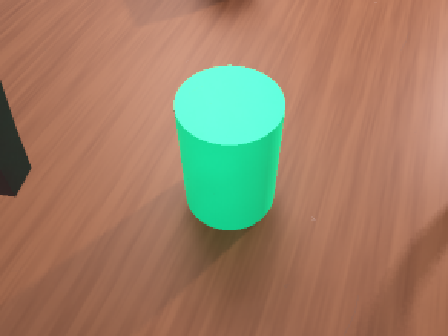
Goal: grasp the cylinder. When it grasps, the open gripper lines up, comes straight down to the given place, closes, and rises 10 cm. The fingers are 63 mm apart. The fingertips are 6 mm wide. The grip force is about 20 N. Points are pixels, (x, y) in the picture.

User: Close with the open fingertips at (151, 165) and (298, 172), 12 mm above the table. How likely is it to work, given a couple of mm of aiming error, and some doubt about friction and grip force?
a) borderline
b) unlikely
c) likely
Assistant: c
